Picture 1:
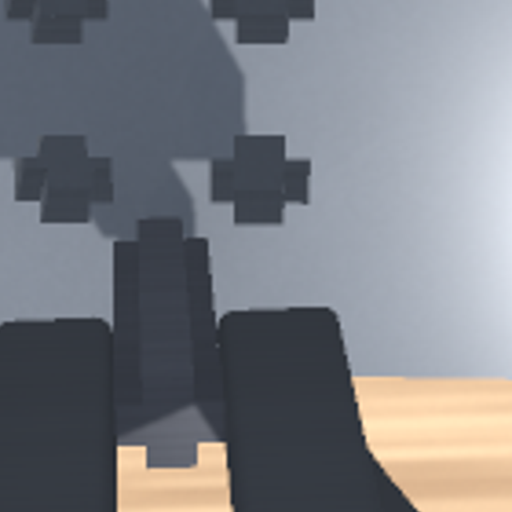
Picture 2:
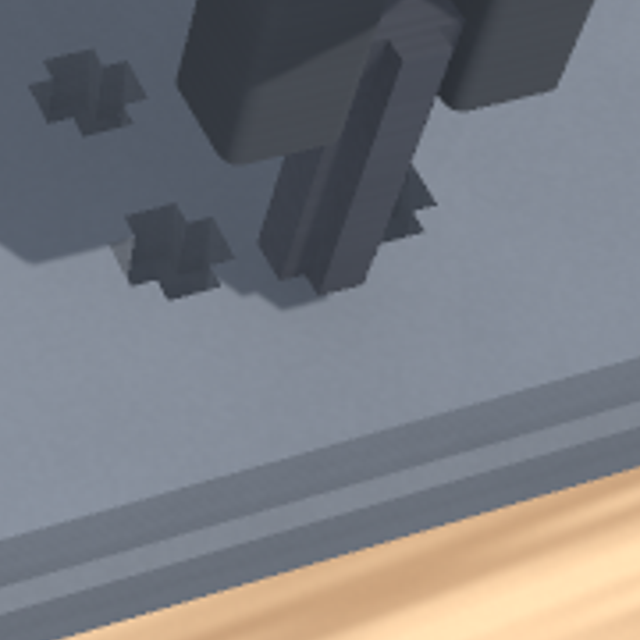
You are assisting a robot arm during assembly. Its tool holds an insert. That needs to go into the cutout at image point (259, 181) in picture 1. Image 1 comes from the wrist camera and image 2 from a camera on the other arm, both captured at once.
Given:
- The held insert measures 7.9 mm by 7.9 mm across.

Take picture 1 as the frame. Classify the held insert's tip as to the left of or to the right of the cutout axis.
left
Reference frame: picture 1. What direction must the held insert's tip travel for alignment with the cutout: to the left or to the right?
right
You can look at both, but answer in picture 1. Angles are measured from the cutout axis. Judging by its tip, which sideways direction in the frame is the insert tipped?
Left
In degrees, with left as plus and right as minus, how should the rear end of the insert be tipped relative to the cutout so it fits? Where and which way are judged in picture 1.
+3.9°
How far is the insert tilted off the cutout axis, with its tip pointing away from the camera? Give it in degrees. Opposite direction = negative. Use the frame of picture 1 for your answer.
+0.1
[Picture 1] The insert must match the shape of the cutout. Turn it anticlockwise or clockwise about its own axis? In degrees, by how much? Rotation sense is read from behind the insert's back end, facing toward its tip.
1.8° clockwise
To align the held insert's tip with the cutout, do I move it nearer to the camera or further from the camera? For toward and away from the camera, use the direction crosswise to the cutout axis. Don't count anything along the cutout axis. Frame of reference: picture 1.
nearer
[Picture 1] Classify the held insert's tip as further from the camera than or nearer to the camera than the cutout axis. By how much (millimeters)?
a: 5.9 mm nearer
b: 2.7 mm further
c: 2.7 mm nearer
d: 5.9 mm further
d
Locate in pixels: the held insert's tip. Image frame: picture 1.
(161,258)
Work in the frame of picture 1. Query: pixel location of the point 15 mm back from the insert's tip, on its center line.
(166,354)
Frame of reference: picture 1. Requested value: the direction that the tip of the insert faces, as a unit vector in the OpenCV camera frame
[0.02, -0.45, 0.89]
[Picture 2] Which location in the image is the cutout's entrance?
(374,197)
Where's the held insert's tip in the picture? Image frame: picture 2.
(316,250)
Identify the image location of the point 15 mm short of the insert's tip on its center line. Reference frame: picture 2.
(365,109)
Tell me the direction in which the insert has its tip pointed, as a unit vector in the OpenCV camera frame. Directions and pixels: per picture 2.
[-0.09, 0.62, 0.78]
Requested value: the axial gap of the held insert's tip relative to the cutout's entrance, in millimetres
3.6
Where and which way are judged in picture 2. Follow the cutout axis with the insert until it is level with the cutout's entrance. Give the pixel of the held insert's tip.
(308,280)
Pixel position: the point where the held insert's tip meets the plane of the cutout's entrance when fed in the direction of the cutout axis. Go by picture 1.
(163,238)
